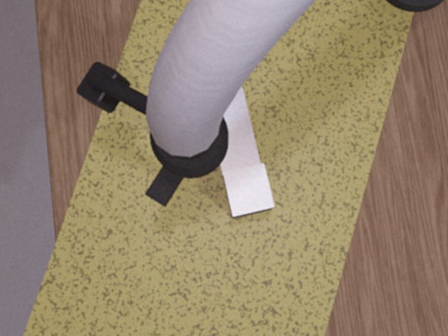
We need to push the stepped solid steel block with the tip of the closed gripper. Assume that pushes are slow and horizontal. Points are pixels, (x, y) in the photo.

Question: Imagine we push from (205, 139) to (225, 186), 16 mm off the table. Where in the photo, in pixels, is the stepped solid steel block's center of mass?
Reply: (242, 170)

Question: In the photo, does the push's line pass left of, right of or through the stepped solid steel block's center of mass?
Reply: Left of it

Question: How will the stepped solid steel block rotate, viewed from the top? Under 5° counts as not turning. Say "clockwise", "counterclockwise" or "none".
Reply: counterclockwise
